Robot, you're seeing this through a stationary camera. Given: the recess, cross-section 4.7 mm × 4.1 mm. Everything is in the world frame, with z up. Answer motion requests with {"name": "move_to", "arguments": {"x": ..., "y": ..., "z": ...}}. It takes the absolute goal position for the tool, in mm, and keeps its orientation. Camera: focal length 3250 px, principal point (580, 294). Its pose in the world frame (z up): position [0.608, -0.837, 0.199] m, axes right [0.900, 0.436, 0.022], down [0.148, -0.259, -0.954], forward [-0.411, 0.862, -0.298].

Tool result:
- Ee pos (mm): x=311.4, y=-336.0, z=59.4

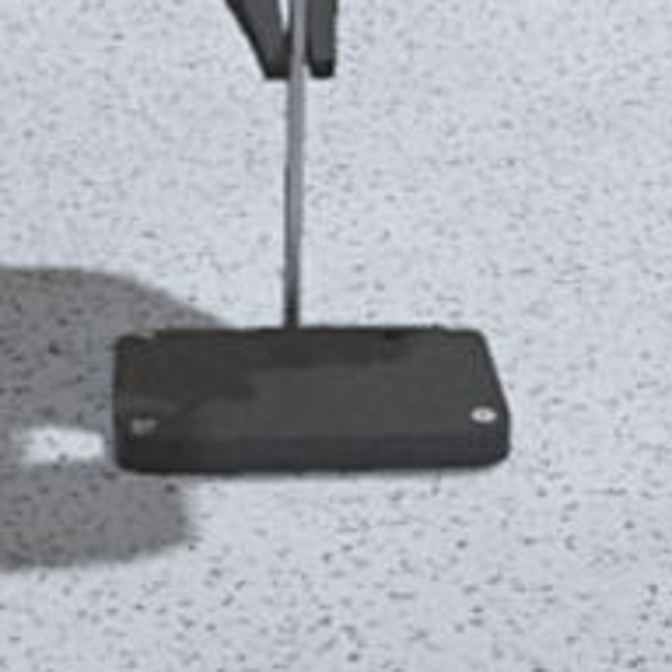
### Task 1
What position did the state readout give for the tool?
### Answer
x=311.4, y=-336.0, z=59.4
